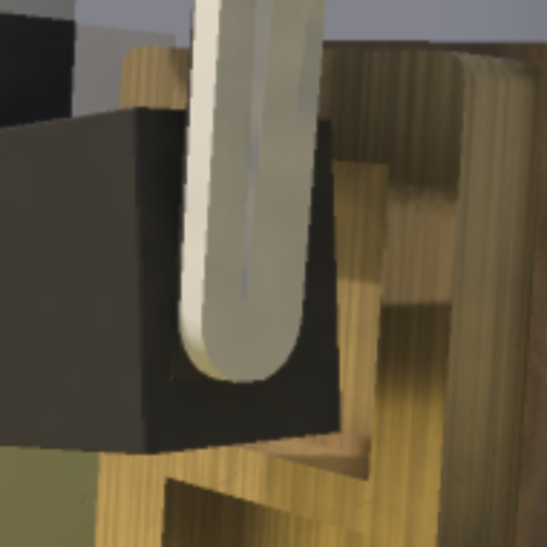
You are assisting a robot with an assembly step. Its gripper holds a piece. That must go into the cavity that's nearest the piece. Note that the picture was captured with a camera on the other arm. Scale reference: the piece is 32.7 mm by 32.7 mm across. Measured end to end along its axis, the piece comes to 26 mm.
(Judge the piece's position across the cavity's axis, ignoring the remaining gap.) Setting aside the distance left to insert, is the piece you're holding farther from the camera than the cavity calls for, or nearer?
Nearer
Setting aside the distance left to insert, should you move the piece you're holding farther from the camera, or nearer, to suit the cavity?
Farther
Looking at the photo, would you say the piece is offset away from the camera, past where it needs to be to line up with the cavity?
No
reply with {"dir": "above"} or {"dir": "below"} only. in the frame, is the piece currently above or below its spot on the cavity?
{"dir": "above"}
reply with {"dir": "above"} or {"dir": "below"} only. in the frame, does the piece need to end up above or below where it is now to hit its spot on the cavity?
{"dir": "below"}
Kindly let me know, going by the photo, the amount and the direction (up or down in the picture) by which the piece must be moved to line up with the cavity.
Down, 3.1 mm
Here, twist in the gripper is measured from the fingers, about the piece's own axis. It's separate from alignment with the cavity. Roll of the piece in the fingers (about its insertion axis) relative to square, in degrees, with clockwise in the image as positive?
-8°
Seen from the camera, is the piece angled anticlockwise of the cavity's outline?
Yes
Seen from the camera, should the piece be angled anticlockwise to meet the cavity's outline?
No
